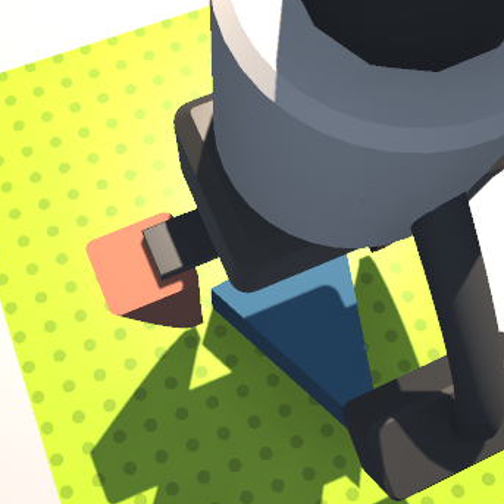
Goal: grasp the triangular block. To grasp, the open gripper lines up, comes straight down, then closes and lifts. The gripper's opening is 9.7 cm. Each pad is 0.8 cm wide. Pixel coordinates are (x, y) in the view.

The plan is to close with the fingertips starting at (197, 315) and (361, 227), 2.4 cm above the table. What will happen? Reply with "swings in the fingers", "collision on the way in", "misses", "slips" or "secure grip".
secure grip
